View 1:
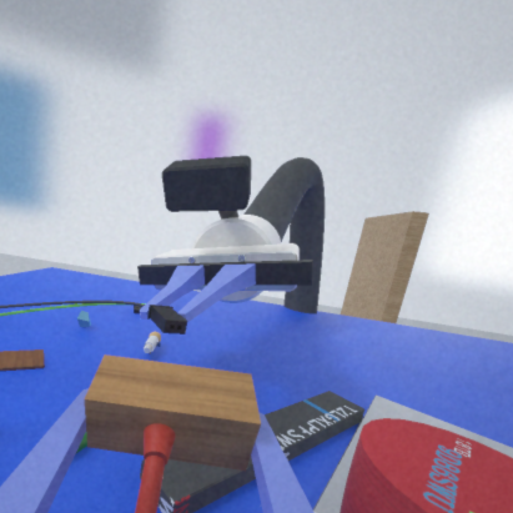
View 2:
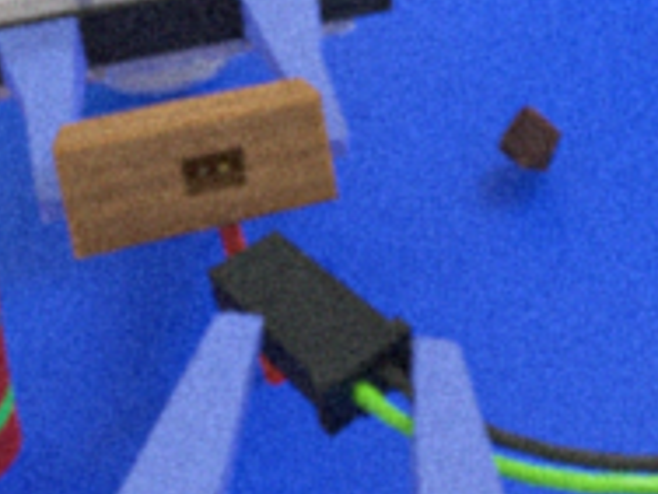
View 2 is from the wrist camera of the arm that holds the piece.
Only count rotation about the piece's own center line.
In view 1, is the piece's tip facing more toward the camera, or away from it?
toward

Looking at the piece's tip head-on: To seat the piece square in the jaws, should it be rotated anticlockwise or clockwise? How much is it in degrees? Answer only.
16° anticlockwise
